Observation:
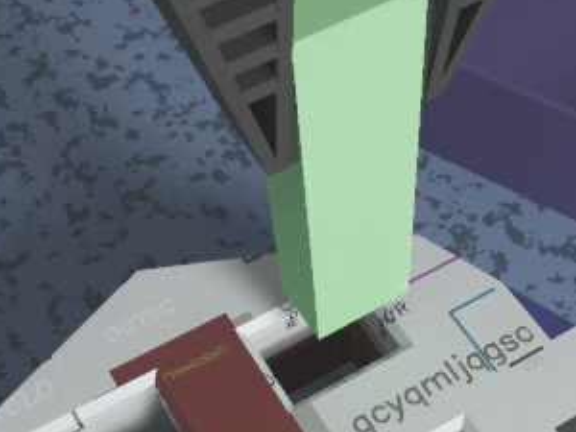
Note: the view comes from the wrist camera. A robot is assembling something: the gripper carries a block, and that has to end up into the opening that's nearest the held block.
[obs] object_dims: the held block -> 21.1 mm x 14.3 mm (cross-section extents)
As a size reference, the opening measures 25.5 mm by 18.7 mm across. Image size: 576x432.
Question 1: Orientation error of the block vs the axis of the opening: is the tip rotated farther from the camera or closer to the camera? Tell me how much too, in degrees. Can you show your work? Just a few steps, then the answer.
If it were straight, the block would be seen about 34° from end-on
It's seen about 37° from end-on
Its upper end leans 37 - 34 = 3° farther from the camera, so its tip points closer to the camera
Answer: closer, 3 degrees
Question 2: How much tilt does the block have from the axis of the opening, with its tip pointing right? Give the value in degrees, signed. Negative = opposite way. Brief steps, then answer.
Tip at [345, 293]
50 mm back along its center line: [336, 94]
If it were straight, that would be at [346, 106]
The difference has a component of 9.5 px left
At about 6.61 px/mm, that's 9.5 / 6.61 = 1.4 mm
Its upper end leans asin(1.4 / 50) = 2° that way, so its tip points right
Answer: 2
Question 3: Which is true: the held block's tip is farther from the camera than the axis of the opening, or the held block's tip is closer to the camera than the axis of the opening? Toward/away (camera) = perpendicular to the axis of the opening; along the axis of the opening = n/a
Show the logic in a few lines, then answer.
Tip at [345, 293], opening at [324, 337]
Gap along the axis ≈ 4.1 mm
Pushed straight in, it lands at [345, 304]
Its miss has a component of 32.7 px farther from the camera
Scale that way ≈ 4.15 px/mm
Offset = 32.7 / 4.15 = 7.9 mm
Answer: farther
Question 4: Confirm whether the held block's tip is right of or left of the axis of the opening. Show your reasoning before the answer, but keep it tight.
Tip at [345, 293], opening at [324, 337]
Gap along the axis ≈ 4.1 mm
Pushed straight in, it lands at [345, 304]
Its miss has a component of 21.5 px right
Scale that way ≈ 4.87 px/mm
Offset = 21.5 / 4.87 = 4.4 mm
Answer: right
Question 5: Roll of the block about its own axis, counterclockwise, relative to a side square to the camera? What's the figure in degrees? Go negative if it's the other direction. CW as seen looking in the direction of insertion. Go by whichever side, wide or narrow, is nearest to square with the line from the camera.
30
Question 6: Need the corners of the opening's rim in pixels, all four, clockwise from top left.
[246, 331], [353, 277], [401, 342], [292, 401]
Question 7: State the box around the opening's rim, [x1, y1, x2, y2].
[246, 277, 401, 401]
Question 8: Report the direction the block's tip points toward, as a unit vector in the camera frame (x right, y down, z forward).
[0.03, 0.49, 0.87]
